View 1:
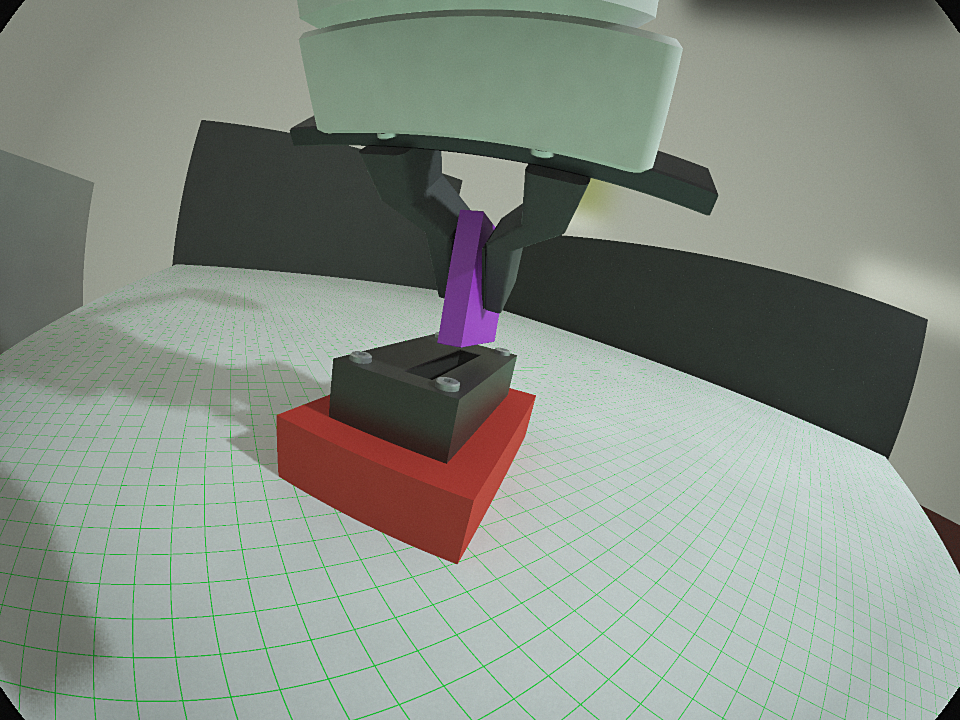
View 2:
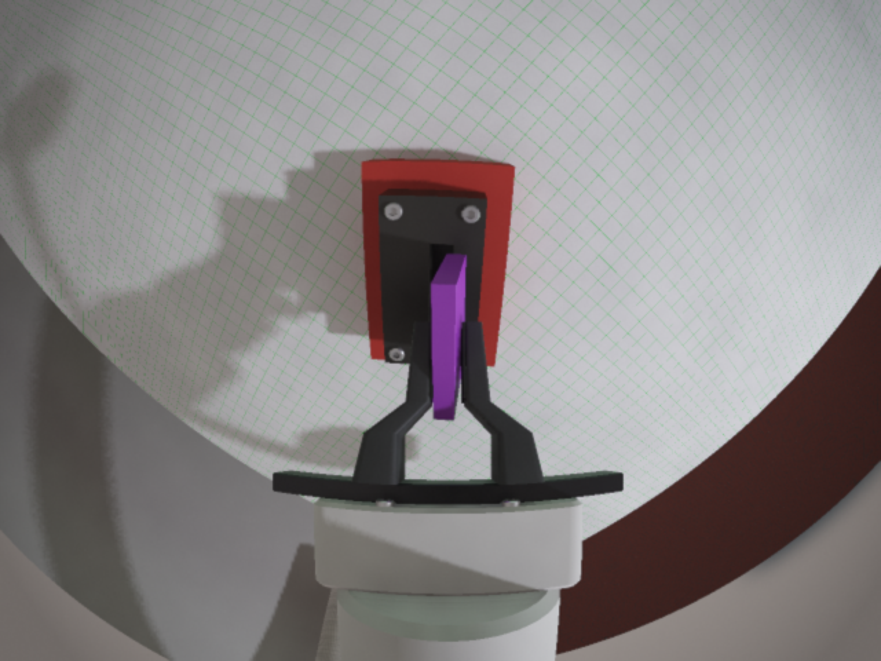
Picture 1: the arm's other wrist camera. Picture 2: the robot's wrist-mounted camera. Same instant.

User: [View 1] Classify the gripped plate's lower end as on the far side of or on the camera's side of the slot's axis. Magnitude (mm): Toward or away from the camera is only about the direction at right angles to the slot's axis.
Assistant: 2.2 mm to the camera's side
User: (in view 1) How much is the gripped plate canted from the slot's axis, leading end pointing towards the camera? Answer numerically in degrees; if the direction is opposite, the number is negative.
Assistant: 6
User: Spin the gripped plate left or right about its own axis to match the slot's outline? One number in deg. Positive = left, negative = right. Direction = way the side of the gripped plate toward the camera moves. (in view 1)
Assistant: 2
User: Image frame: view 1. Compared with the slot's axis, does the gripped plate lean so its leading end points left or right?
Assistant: Right
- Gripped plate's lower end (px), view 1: (470, 342)
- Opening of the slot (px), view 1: (448, 361)
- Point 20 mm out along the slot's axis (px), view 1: (460, 300)
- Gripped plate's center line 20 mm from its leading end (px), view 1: (481, 279)
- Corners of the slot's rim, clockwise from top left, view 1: (404, 371), (460, 349), (480, 354), (431, 379)
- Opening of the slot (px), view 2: (440, 300)
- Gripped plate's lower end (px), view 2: (455, 311)
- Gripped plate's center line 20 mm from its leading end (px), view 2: (449, 335)
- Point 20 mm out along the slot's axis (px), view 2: (436, 326)
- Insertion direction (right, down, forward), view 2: [0.05, -0.46, 0.89]
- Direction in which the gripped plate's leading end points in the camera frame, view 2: [0.11, -0.38, 0.92]
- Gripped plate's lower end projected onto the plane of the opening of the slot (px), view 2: (456, 302)
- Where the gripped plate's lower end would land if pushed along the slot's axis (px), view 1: (465, 366)
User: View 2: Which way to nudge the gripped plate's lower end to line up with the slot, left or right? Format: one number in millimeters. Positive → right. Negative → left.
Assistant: -6.1
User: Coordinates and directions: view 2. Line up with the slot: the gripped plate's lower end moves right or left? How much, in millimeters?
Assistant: 6.1 mm left
